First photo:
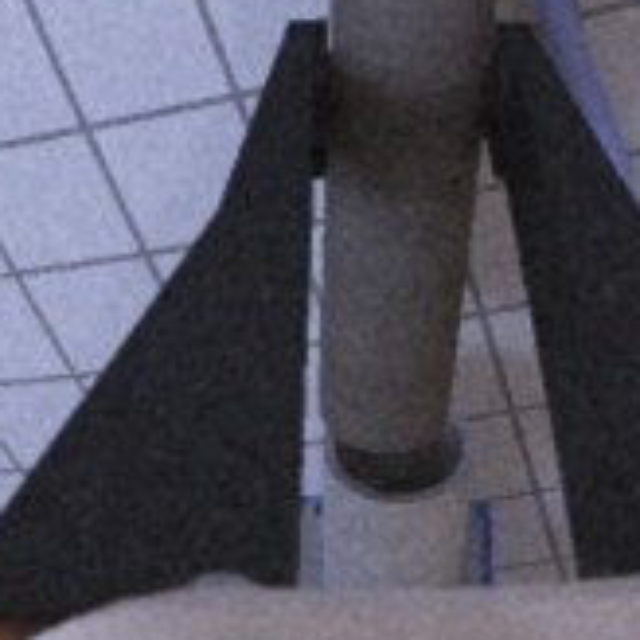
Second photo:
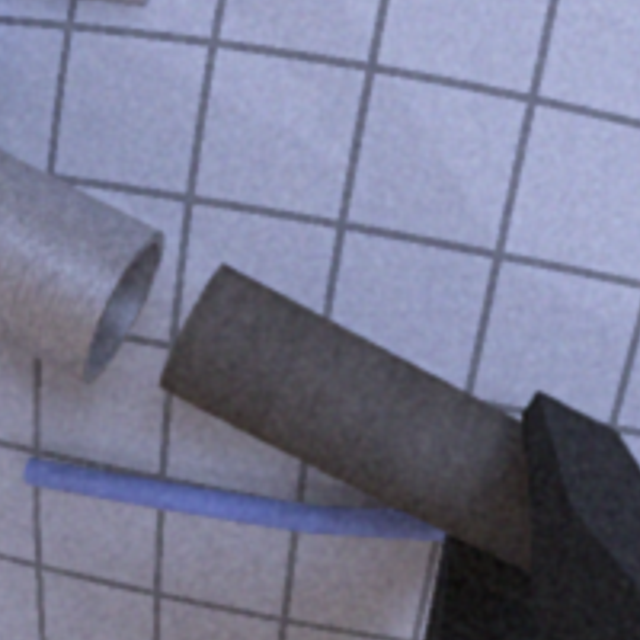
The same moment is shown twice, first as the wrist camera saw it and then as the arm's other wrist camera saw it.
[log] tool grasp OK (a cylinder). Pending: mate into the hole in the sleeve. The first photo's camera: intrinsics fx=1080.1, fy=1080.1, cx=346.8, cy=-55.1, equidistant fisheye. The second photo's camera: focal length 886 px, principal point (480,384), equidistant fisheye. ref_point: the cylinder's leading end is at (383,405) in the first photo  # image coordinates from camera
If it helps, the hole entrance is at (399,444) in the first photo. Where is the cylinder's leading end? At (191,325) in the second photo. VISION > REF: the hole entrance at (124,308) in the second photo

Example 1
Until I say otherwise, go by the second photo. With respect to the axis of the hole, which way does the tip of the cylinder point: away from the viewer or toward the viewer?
Toward

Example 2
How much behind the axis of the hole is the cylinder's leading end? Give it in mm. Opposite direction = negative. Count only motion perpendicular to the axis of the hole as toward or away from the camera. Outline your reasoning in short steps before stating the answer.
The second photo: tip at (191,325), hole at (124,308)
The first photo: tip at (383,405), hole at (399,444)
Let g be the gap along the axis, d the offset away from the second photo's camera, and s the offset downward in the second photo
s ≈ -2.6 mm
In the second photo it looks 11.6 mm out along the axis: 0.98 g + 0.21 d = 11.6
In the first photo it looks 7.2 mm out along the axis: 0.65 g + 0.71 d - 0.27 s = 7.2
Solving: g = 12.3 mm, d = -2.1 mm
=> -2.1

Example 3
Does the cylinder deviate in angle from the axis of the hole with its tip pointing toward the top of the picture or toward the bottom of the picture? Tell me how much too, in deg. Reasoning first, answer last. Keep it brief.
Tip at (191,325)
50 mm back along its center line: (445,457)
If it were straight, that would be at (449,454)
The difference has a component of 4.4 px toward the bottom of the picture
At about 5.68 px/mm, that's 4.4 / 5.68 = 0.8 mm
Its rear end leans asin(0.8 / 50) = 1° that way, so its tip points toward the top of the picture
=> 1 degree up

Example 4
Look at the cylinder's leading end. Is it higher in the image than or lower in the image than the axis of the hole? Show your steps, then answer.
Tip at (191,325), hole at (124,308)
Gap along the axis ≈ 12.4 mm
Pushed straight in, it lands at (129,293)
Its miss has a component of 14.9 px toward the top of the picture
Scale that way ≈ 5.8 px/mm
Offset = 14.9 / 5.8 = 2.6 mm
=> Higher
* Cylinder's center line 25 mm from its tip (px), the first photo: (391,304)
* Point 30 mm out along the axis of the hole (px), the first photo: (405,333)
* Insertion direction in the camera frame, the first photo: [-0.01, 0.92, 0.39]
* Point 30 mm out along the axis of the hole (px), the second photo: (276,385)
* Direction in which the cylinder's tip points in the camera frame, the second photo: [-0.86, -0.46, -0.22]
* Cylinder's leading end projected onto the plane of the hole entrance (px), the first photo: (381,448)

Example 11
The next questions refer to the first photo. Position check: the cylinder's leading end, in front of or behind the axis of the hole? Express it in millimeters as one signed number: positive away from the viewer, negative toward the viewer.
-1.2

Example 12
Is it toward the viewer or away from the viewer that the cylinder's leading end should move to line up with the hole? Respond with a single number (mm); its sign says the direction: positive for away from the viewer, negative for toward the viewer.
1.2
